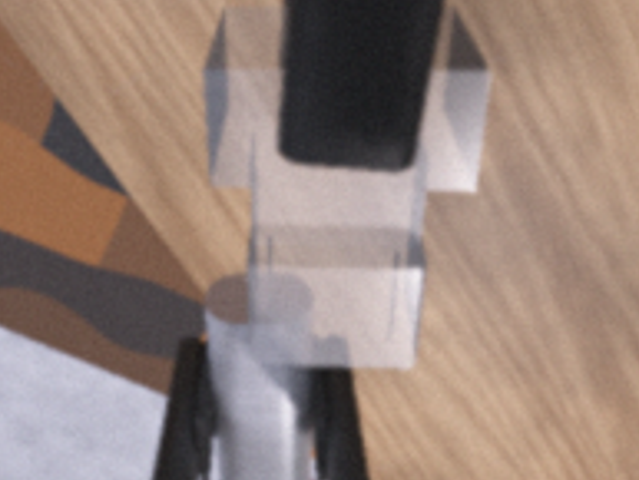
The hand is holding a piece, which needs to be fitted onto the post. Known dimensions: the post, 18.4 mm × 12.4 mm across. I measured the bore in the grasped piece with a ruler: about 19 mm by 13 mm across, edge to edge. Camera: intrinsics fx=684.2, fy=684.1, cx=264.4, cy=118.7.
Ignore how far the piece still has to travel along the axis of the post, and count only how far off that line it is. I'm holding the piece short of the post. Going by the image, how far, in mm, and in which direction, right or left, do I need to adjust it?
11.6 mm, left
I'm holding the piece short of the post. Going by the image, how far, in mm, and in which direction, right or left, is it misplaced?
11.6 mm, right
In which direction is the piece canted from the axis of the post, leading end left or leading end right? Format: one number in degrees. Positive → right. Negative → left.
0
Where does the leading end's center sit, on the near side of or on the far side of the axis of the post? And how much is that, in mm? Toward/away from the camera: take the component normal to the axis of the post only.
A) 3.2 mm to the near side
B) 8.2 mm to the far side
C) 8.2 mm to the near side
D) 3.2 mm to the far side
C
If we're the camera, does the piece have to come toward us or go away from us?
away from us
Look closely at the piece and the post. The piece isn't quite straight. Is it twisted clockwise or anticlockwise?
clockwise
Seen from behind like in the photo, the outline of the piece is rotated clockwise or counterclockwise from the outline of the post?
clockwise
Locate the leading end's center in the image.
(331, 322)
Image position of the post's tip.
(259, 297)
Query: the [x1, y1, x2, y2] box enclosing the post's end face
[204, 272, 313, 324]
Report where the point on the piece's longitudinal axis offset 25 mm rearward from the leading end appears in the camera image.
(335, 186)
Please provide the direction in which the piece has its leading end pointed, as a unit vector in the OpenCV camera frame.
[0.02, 0.89, 0.46]
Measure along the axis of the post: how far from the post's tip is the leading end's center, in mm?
2.4 mm
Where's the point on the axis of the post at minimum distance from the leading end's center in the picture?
(258, 286)
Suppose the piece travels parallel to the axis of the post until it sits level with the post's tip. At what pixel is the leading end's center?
(330, 333)
